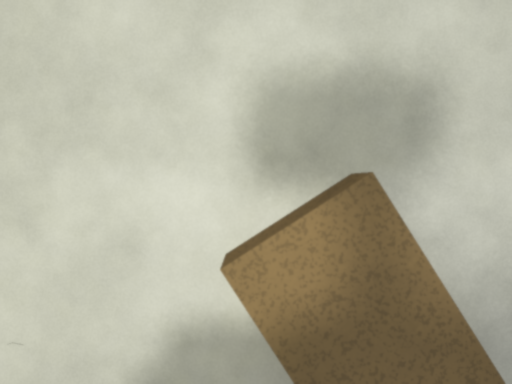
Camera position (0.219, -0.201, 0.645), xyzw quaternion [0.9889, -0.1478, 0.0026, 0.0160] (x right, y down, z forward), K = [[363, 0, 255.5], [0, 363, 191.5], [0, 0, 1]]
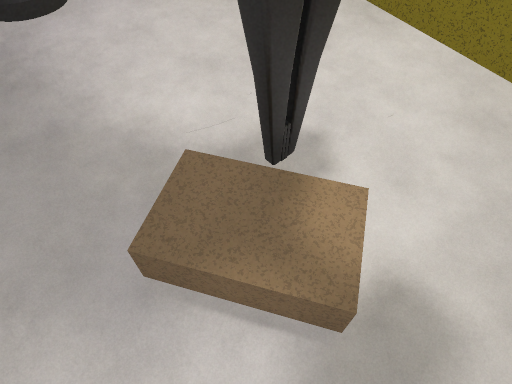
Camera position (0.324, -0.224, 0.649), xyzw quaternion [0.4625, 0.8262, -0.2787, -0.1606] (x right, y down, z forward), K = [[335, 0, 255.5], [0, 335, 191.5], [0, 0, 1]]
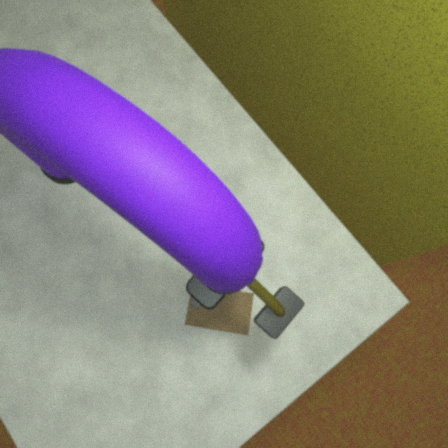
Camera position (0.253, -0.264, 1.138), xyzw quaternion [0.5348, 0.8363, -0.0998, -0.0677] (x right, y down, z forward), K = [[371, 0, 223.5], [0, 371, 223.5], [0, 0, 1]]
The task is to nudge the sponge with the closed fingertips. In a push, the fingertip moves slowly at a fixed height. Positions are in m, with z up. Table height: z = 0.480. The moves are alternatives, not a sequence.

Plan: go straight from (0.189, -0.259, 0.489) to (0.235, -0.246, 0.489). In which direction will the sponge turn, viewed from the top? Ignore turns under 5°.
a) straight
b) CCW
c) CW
c

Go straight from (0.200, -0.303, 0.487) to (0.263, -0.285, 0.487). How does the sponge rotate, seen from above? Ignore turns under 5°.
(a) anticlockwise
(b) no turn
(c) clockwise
a

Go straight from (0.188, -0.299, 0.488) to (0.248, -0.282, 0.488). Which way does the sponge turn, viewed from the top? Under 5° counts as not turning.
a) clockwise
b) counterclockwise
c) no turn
b

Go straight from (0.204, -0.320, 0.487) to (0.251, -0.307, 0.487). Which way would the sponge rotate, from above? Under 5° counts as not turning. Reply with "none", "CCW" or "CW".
CCW

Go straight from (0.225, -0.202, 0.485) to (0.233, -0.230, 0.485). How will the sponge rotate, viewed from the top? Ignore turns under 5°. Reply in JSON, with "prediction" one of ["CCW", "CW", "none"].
{"prediction": "none"}

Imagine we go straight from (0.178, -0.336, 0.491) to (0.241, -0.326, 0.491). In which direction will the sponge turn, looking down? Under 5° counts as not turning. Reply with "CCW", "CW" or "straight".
CCW

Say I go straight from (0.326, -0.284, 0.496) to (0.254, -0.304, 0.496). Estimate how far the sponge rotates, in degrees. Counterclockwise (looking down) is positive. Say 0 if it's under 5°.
-31

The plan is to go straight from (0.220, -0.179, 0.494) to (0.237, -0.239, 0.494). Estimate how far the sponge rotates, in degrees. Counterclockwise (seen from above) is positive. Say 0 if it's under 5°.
0

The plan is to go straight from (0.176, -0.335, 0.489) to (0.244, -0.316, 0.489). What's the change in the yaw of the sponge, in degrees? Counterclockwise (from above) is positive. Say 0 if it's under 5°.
21
